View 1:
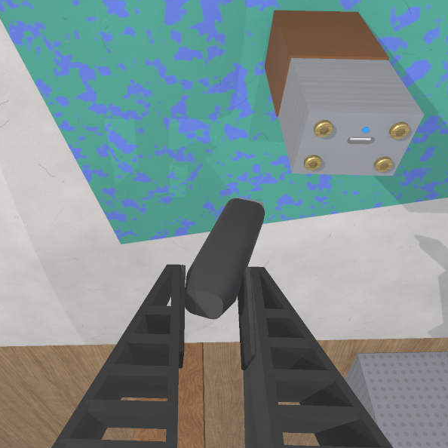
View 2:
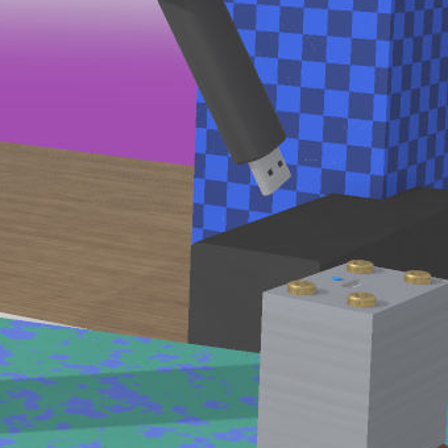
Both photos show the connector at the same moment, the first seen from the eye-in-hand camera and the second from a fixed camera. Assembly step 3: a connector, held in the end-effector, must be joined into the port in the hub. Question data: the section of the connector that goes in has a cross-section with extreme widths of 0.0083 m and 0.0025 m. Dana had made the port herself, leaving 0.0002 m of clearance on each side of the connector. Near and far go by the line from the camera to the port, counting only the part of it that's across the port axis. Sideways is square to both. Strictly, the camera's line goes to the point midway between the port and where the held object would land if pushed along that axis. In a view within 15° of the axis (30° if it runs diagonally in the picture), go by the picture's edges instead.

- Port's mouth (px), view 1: (360, 140)
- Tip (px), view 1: (249, 203)
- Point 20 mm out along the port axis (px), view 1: (380, 183)
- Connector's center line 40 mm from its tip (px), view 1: (214, 278)
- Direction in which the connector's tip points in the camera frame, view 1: [0.32, -0.41, 0.85]
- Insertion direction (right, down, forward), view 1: [0.02, -0.73, 0.68]
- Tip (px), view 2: (277, 185)
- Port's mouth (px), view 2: (354, 283)
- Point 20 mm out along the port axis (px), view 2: (359, 185)
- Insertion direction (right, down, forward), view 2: [-0.04, 1.00, 0.09]
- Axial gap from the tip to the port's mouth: 25 mm
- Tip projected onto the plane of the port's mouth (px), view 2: (272, 324)
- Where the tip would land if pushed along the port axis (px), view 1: (242, 147)

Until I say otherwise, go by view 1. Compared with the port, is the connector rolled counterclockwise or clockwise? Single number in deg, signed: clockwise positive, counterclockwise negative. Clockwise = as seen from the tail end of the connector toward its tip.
0

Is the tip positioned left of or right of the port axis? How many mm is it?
Left, 35 mm

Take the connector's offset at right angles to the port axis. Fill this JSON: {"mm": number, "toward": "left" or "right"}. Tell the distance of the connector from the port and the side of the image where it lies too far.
{"mm": 35, "toward": "left"}

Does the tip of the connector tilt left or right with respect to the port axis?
Right

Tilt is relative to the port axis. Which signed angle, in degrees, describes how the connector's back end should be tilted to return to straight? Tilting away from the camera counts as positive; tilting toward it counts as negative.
+26°

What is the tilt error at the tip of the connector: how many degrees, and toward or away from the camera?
26° away from the camera

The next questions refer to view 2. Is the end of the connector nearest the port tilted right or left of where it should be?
right

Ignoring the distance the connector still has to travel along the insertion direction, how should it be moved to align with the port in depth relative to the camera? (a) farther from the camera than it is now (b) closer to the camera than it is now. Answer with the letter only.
a

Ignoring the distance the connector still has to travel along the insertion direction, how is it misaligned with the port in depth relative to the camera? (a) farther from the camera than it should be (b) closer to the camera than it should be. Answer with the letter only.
b
